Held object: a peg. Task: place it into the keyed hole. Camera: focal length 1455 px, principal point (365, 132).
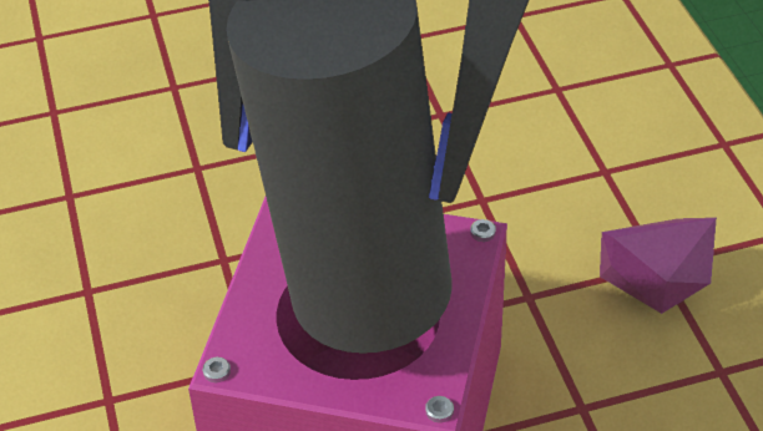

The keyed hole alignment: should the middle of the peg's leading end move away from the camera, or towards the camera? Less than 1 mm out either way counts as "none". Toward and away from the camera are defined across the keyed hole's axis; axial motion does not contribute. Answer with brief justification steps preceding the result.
Leading end at (371, 289), keyed hole at (358, 313)
Gap along the axis ≈ 13.2 mm
Pushed straight in, it lands at (373, 324)
Its miss has a component of 11.7 px towards the camera
Scale that way ≈ 3.18 px/mm
Offset = 11.7 / 3.18 = 3.7 mm
So: Away
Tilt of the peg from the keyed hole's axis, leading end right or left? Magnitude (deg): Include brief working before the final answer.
Leading end at (371, 289)
50 mm back along its center line: (343, 136)
If it were straight, that would be at (364, 137)
The difference has a component of 21.3 px left
At about 4.66 px/mm, that's 21.3 / 4.66 = 4.6 mm
Its top leans asin(4.6 / 50) = 5° that way, so its leading end points right
So: Right, 5°
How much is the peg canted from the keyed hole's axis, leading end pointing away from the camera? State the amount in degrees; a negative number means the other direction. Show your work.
If it were straight, the peg would be seen about 40° from end-on
It's seen about 42° from end-on
Its top leans 42 - 40 = 2° away from the camera, so its leading end points towards the camera
So: -2
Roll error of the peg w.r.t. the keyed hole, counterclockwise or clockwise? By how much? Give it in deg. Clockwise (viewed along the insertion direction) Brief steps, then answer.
Across its leading end, its midline runs from (296, 278) to (449, 300)
Matched to the keyed hole, that would run from (295, 281) to (449, 296)
So it's rolled about 3° clockwise
So: Clockwise, 3°
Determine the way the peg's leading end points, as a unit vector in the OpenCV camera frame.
[0.12, 0.73, 0.67]
